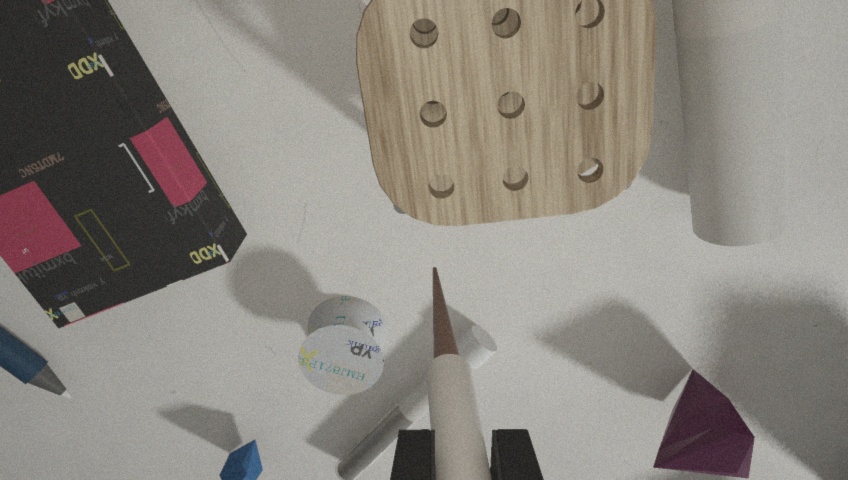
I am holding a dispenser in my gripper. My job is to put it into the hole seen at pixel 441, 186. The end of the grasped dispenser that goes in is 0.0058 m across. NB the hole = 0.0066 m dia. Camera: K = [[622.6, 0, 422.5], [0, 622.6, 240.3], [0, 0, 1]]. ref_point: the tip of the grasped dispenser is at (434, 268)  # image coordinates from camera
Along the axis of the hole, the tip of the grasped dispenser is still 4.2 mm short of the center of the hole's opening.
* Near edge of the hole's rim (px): (441, 174)
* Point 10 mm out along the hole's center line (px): (442, 201)
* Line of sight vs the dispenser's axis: 28.6°
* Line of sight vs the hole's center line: 21.0°
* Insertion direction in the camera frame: [0.01, -0.44, 0.90]
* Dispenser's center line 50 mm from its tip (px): (451, 394)

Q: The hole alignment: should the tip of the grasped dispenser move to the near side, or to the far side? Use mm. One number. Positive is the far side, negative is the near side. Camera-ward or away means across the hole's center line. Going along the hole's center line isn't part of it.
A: -21

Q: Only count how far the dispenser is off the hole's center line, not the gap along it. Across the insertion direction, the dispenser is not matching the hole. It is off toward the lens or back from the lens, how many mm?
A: Back from the lens, 21 mm.
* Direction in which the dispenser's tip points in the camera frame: [-0.05, -0.43, 0.90]
